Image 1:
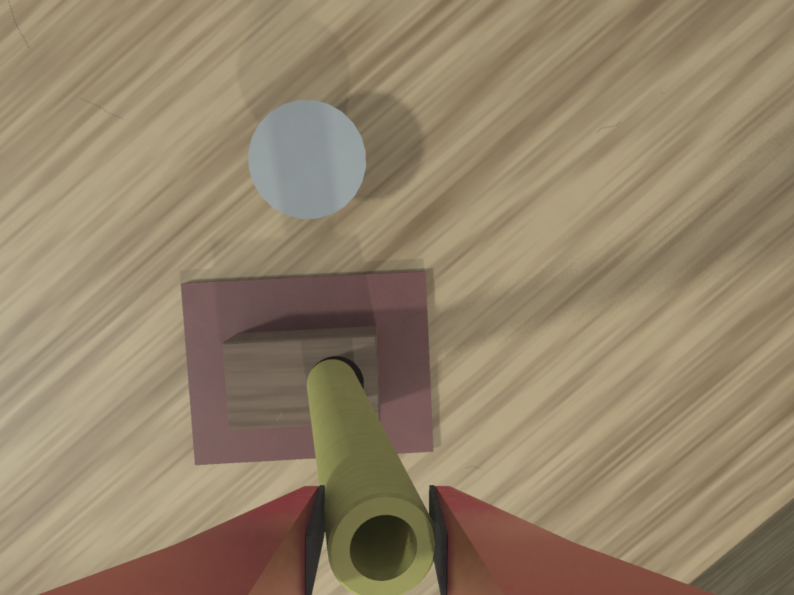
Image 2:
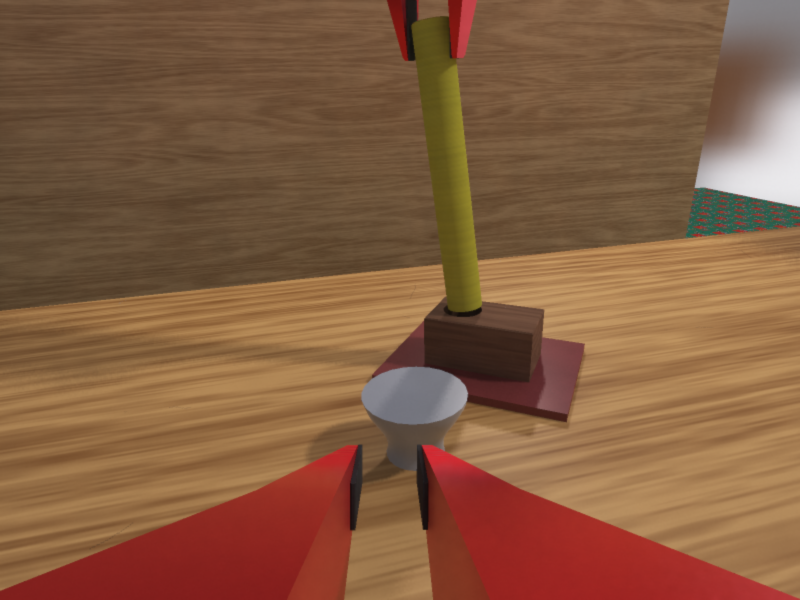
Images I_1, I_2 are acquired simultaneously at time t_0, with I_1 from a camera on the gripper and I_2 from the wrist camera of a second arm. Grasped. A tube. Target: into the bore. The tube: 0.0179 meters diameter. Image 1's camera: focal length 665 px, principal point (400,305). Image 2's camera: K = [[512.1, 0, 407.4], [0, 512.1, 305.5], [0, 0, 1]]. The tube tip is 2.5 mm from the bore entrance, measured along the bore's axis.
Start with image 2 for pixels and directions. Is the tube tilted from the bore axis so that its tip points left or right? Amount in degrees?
7.2 degrees right

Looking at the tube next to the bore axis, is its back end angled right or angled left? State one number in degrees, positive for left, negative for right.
7.2

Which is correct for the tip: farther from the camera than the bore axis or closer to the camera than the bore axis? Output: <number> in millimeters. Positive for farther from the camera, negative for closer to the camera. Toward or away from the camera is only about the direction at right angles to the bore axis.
-0.8

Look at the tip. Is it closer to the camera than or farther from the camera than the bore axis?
closer

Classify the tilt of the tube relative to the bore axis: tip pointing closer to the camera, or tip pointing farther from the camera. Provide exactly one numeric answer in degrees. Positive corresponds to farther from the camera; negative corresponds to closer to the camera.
-1.9

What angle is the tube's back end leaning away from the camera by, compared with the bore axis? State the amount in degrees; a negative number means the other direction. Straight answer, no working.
1.9
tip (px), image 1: (332,384)
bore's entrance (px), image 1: (336,383)
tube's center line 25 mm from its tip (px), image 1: (336,399)
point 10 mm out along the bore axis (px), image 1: (334,389)
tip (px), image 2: (464,305)
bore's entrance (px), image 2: (462,309)
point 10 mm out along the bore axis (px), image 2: (463,291)
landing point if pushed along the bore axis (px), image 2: (464,310)
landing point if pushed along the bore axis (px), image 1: (332,382)
